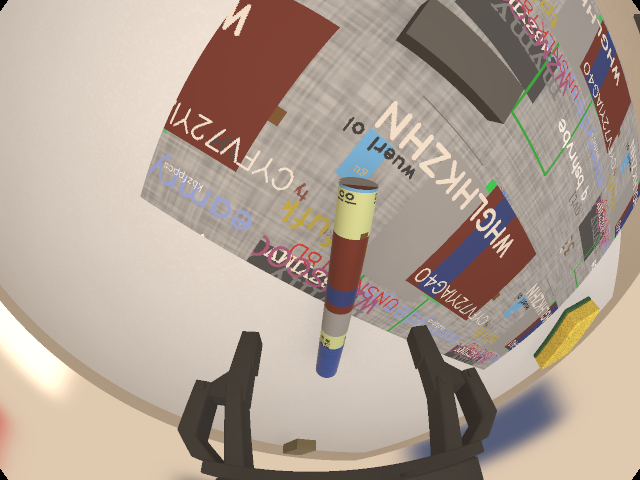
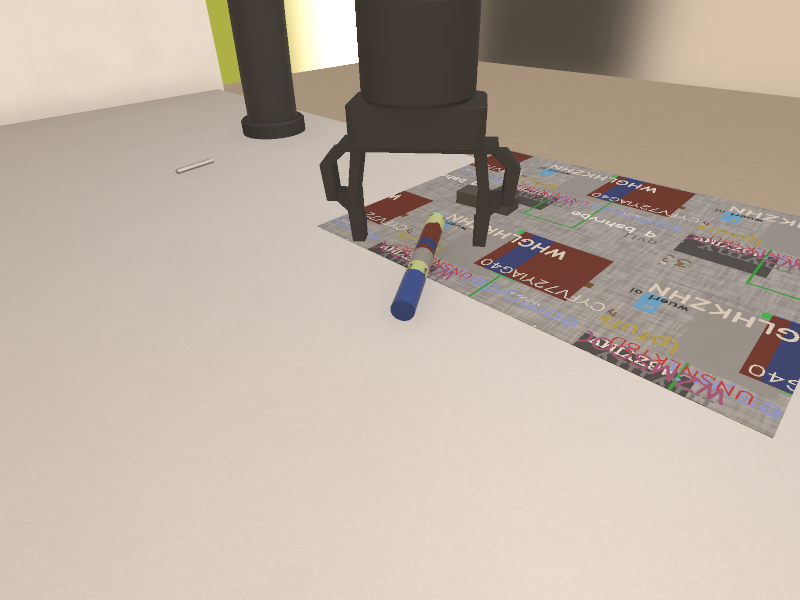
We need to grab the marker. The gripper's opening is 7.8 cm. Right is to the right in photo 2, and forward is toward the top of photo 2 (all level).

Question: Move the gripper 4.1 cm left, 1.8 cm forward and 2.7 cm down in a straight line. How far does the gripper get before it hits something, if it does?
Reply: About 3.6 cm
